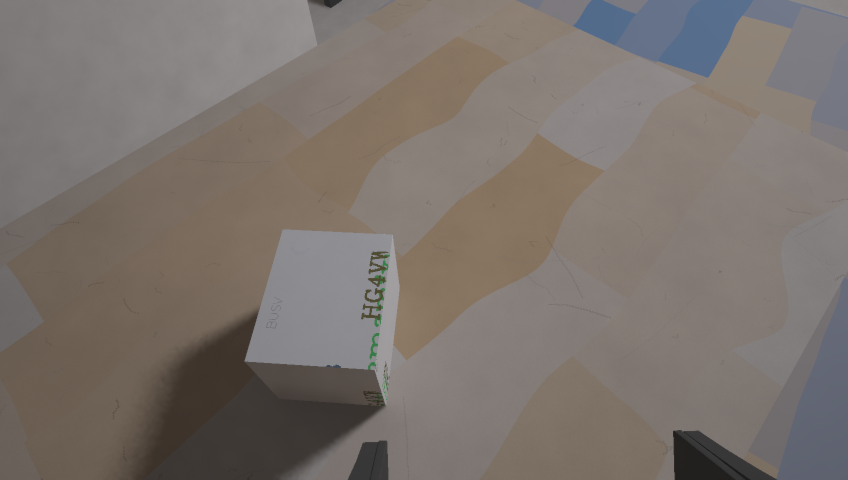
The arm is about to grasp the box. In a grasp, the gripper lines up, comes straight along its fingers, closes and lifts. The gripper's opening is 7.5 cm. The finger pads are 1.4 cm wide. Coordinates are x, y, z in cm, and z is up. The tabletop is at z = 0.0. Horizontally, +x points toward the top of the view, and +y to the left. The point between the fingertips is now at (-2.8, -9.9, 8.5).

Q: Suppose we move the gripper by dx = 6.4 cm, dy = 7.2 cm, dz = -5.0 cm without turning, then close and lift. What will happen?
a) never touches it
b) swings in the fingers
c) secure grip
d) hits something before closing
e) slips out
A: c
